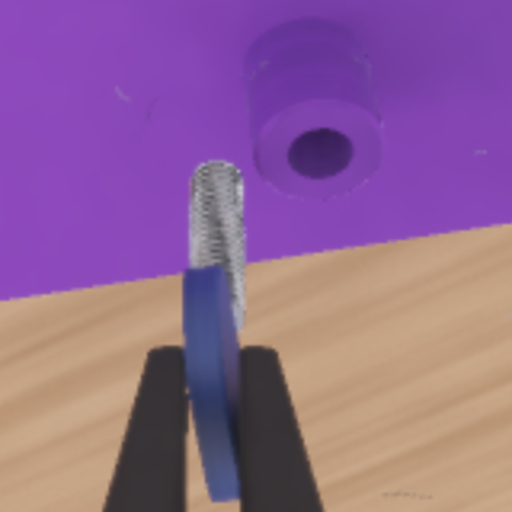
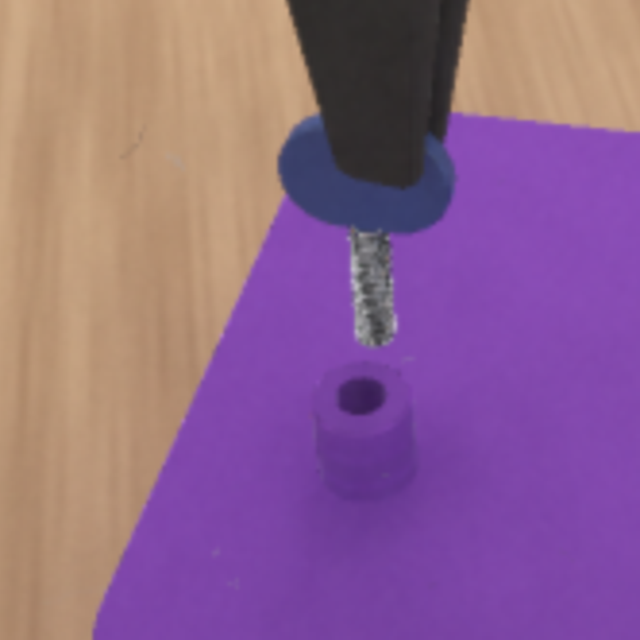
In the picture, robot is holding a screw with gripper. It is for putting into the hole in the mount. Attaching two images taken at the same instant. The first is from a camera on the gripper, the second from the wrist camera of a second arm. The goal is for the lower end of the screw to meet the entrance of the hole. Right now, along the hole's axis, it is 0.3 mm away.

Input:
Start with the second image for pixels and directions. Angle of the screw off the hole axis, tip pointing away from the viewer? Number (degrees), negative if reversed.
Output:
-4
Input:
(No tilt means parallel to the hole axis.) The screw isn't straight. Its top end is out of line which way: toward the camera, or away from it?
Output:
away
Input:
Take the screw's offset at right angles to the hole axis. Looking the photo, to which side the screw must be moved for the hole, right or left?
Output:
Left
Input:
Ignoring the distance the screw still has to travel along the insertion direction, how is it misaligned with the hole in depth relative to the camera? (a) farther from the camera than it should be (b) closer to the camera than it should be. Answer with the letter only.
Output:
a
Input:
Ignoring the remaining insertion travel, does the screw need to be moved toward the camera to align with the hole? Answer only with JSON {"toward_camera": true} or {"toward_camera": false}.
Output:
{"toward_camera": true}
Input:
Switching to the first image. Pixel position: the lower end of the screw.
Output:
(216, 178)
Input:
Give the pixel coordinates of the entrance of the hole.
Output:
(320, 153)
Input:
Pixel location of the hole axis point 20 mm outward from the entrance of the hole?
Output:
(357, 357)
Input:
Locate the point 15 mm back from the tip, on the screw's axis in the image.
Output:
(217, 327)
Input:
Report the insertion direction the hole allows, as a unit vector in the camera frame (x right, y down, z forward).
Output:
[-0.06, -0.52, 0.85]
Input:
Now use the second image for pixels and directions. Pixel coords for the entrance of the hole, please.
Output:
(360, 395)
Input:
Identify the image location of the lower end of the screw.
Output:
(375, 335)
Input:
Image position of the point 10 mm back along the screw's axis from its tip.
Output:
(371, 257)
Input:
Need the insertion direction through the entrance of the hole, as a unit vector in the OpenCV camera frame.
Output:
[-0.01, 0.73, 0.68]
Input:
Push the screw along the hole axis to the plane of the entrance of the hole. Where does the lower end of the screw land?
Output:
(375, 337)
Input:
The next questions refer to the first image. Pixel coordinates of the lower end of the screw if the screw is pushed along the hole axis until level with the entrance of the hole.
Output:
(216, 175)
